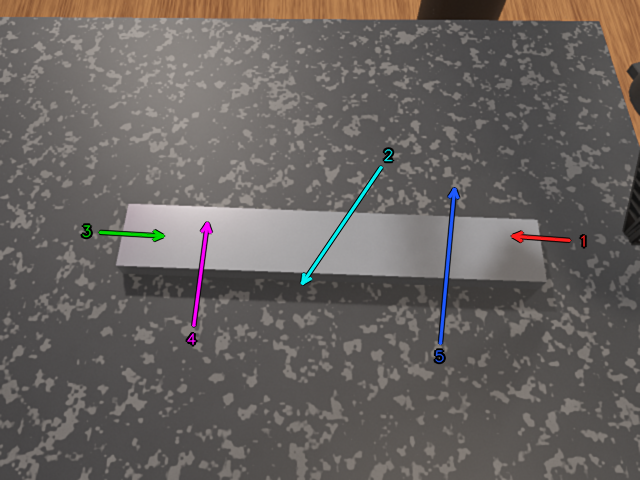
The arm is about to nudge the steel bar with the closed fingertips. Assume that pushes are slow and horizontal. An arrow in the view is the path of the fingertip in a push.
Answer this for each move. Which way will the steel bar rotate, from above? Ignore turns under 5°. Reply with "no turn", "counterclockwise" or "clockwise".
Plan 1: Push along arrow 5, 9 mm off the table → counterclockwise
